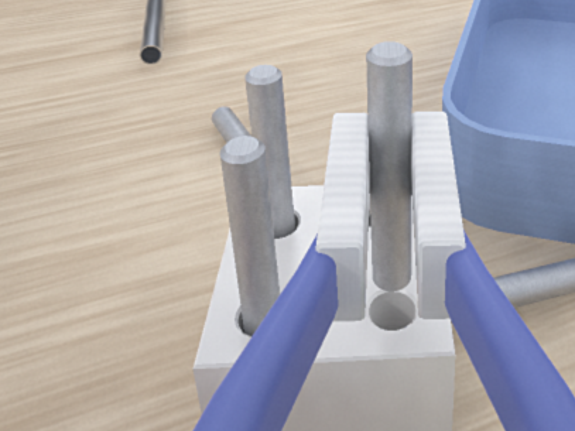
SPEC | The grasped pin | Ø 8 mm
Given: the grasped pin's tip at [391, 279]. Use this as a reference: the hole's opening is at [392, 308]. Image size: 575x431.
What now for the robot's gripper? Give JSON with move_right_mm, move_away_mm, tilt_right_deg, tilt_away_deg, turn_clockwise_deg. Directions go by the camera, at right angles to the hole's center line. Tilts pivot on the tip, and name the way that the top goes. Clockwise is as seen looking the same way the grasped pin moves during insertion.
{"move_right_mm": 0.0, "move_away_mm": 0.0, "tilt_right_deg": 0, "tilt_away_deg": 0, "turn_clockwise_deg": 0}
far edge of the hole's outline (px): [392, 289]
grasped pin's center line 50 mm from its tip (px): [389, 64]
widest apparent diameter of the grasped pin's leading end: 29 px
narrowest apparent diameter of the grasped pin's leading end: 23 px
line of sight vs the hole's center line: 41°
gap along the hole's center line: 8.0 mm
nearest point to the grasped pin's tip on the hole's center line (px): [391, 279]
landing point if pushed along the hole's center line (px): [392, 308]
